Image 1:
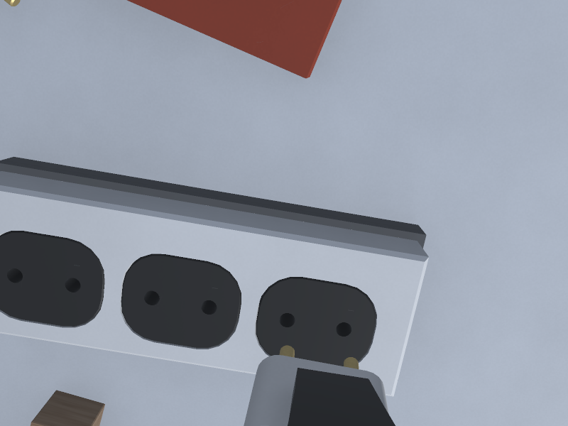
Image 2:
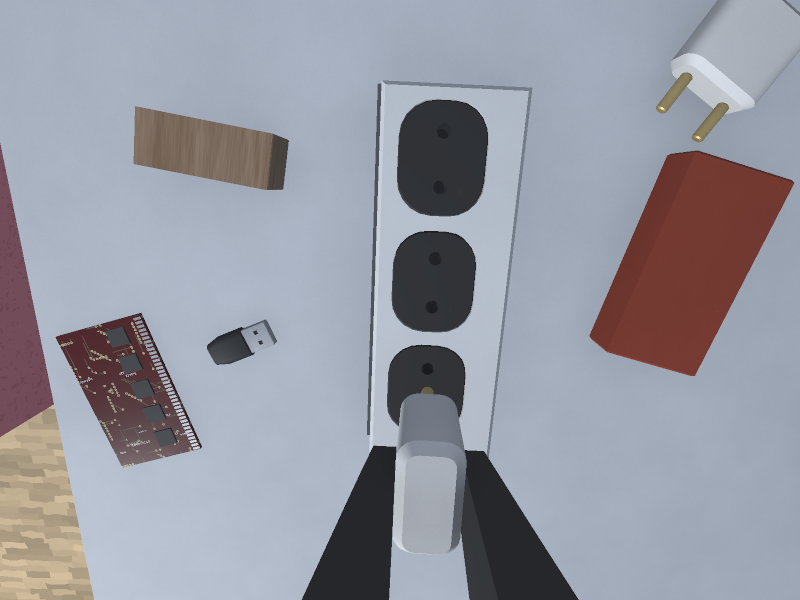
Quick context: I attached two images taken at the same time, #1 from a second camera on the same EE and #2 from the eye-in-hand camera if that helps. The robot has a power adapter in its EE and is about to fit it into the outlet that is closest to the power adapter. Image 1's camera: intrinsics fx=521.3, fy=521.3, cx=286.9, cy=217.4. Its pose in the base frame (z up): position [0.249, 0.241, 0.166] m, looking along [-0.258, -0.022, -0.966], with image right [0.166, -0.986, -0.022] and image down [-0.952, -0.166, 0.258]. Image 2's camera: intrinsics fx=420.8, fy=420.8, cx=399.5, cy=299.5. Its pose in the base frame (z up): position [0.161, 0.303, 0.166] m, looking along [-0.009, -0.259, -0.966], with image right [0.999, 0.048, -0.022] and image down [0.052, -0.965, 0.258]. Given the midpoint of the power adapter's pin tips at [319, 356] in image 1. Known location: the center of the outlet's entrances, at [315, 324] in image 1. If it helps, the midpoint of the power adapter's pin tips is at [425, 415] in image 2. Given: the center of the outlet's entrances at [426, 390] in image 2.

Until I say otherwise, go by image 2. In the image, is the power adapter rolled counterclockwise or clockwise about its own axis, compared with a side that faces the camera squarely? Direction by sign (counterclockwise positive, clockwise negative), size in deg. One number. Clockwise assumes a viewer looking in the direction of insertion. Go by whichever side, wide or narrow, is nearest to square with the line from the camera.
-5

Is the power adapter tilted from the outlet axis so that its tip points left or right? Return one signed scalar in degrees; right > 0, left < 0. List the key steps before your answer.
Tip at [425, 415]
30 mm back along its center line: [427, 464]
If it were straight, that would be at [429, 468]
The difference has a component of 1.9 px left
At about 3.36 px/mm, that's 1.9 / 3.36 = 0.6 mm
Its rear end leans asin(0.6 / 30) = 1° that way, so its tip points right
=> 1

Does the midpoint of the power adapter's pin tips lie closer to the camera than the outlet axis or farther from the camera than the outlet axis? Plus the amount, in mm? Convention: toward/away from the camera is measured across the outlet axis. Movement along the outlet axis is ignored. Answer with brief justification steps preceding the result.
Image 2: tip at [425, 415], outlet at [426, 390]
Image 1: tip at [319, 356], outlet at [315, 324]
Let g be the gap along the axis, d the offset away from image 2's camera, and s the offset to the right in image 2
s ≈ -0.8 mm
In image 2 it looks 9.2 mm out along the axis: 0.46 g + 0.89 d = 9.2
In image 1 it looks 0.4 mm across the axis (right is positive): 0.99 d + 0.11 s = 0.4
Solving: g = 19.0 mm, d = 0.5 mm
=> 0.5 mm farther

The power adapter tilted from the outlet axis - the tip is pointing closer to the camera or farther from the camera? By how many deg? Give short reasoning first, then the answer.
If it were straight, the power adapter would be seen about 30° from end-on
It's seen about 27° from end-on
Its rear end leans 30 - 27 = 3° closer to the camera, so its tip points farther from the camera
=> 3° farther
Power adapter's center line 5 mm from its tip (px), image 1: [318, 366]
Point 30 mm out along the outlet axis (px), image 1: [318, 374]
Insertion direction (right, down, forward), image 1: [0.02, -0.26, 0.97]
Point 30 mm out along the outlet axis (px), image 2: [429, 431]
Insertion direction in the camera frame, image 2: [0.02, -0.26, 0.97]
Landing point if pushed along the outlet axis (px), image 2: [424, 391]
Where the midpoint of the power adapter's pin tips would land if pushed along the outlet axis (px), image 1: [317, 327]

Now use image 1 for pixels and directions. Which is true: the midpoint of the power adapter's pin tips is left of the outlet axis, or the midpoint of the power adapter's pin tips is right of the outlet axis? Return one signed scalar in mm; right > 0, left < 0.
0.4
